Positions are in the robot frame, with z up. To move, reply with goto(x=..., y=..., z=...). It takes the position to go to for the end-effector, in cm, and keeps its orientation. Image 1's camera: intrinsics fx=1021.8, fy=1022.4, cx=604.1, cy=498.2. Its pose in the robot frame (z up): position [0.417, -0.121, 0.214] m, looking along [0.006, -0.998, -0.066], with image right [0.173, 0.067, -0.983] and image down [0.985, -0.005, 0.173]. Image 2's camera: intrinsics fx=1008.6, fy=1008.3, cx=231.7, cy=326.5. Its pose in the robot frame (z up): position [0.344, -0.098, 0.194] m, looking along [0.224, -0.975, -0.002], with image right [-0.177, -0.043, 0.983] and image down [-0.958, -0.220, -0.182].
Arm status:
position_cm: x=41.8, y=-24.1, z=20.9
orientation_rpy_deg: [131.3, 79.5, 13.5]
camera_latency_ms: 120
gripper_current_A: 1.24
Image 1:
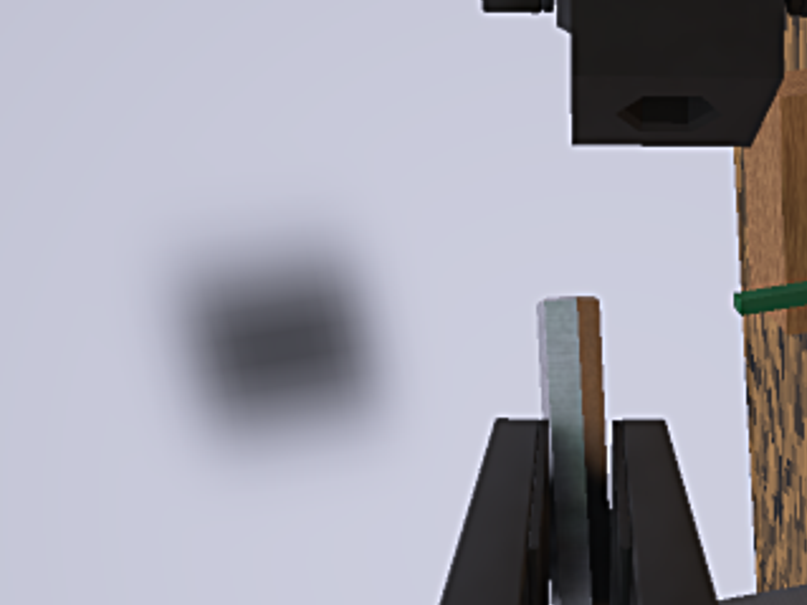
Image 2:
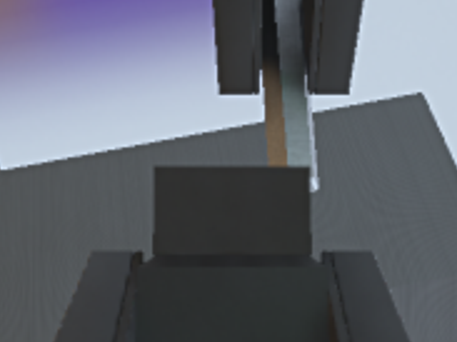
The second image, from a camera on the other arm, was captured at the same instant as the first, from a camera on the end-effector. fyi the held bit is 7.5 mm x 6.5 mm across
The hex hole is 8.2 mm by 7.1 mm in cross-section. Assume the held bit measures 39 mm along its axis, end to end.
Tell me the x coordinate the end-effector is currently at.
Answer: 41.8 cm
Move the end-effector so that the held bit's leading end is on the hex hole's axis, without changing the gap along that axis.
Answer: goto(x=41.9, y=-21.3, z=20.1)
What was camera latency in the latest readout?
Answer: 120 ms
